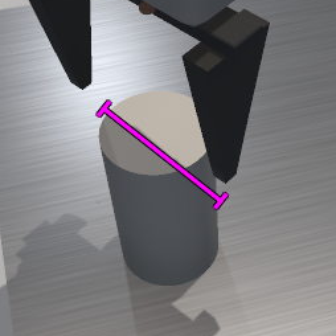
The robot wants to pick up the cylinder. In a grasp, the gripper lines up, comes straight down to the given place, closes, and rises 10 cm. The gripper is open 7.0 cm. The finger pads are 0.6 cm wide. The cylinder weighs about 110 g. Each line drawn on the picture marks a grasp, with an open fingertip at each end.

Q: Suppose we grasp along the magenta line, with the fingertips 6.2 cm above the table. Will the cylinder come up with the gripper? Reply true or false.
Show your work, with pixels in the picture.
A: Open fingertips: [103, 108] and [220, 201]
Way in: clear.
The fingers overlap it by 1.4 cm from their tips.
Width at the pads: 4.4 cm
Once gripped, the pads press on it head-on.
Weight: about 110 g
Center of mass: [164, 193], 0.1 cm horizontally from the middle of where it's gripped
The pads can hold that.
Answer: true
